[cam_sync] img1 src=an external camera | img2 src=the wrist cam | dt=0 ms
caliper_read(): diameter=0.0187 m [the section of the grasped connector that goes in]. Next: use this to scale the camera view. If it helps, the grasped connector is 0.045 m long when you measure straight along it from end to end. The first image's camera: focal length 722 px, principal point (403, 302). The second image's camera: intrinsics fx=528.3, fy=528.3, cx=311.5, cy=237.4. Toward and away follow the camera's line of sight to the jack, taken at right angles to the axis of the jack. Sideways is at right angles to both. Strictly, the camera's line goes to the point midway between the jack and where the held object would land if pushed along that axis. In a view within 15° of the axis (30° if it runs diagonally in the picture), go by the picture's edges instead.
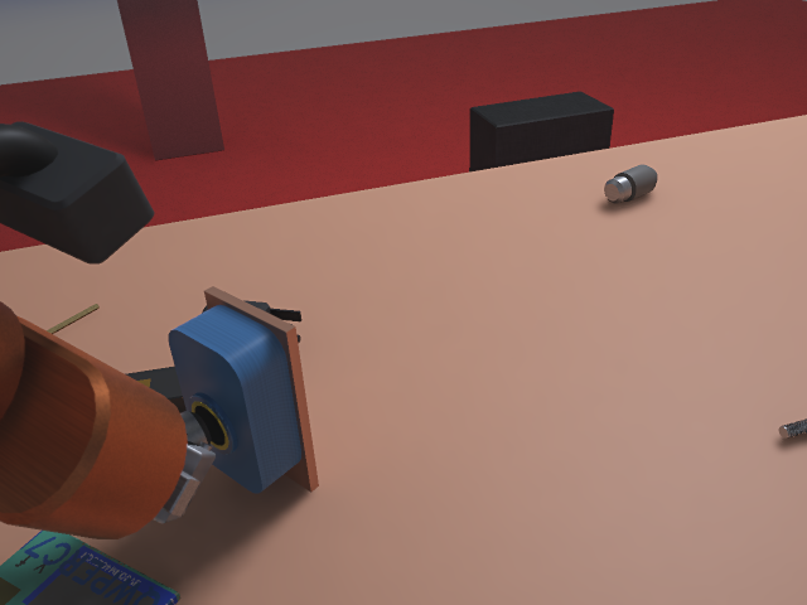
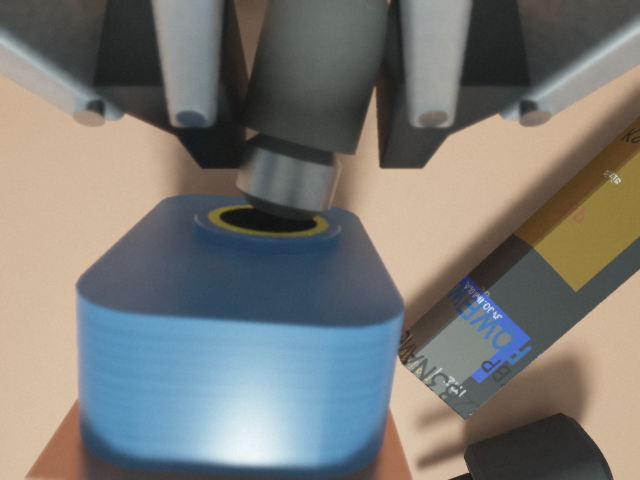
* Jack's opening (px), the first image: (209, 425)
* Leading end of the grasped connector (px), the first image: (202, 427)
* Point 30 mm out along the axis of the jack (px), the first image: (145, 469)
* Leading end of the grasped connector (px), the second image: (280, 209)
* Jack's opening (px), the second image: (268, 219)
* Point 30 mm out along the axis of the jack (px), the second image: (281, 57)
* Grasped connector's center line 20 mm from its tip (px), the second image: (306, 106)
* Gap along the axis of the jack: 2 mm
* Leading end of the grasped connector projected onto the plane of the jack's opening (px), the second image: (279, 219)
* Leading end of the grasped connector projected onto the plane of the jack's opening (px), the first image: (207, 425)

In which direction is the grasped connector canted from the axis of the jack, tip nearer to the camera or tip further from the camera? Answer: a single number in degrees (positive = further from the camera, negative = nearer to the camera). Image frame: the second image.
-1

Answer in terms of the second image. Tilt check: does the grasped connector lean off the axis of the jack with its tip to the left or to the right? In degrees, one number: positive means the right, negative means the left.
-9

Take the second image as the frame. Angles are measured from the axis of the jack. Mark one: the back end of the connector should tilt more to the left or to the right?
left

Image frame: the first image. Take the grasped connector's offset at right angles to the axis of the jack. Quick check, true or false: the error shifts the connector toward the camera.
False

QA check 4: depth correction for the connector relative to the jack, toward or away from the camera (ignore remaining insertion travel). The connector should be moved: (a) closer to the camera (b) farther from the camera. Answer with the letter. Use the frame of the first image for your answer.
a
